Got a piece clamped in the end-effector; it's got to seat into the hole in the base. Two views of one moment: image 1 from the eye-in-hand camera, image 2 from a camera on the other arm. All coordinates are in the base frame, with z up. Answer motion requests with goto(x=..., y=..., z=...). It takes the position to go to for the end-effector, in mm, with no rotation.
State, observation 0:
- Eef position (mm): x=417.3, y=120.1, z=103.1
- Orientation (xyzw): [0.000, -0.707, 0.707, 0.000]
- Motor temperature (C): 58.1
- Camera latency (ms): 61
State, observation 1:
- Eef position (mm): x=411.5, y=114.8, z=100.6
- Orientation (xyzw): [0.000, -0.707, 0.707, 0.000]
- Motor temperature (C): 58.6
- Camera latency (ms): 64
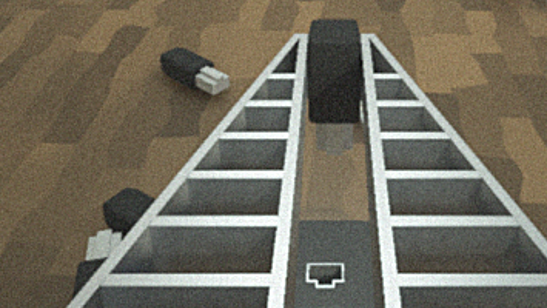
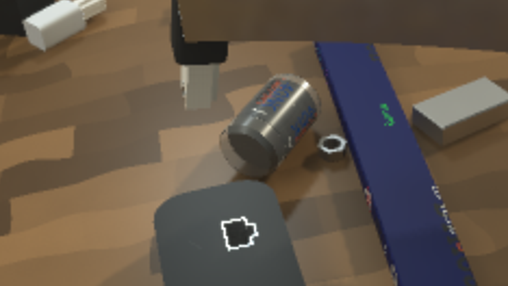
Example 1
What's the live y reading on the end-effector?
114.8 mm
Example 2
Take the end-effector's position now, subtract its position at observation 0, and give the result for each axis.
x=-5.8, y=-5.3, z=-2.5
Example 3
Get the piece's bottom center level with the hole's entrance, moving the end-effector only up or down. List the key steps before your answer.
Now at x=411.5, y=114.8, z=100.6
Move by x=0.0, y=0.0, z=-51.1
x: 411.5 + 0.0 = 411.5
y: 114.8 + 0.0 = 114.8
z: 100.6 - 51.1 = 49.5
So: goto(x=411.5, y=114.8, z=49.5)
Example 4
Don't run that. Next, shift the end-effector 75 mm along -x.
goto(x=336.5, y=114.8, z=100.6)
